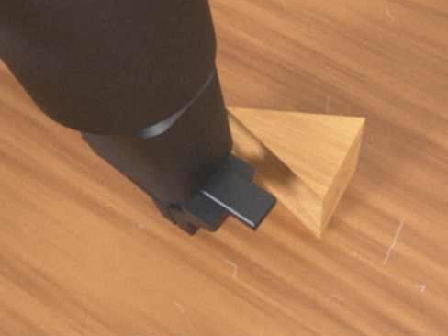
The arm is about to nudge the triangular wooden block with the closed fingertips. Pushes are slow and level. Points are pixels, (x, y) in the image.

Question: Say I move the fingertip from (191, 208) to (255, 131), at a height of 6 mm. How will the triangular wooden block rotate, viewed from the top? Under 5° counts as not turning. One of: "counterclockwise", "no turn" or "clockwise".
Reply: clockwise
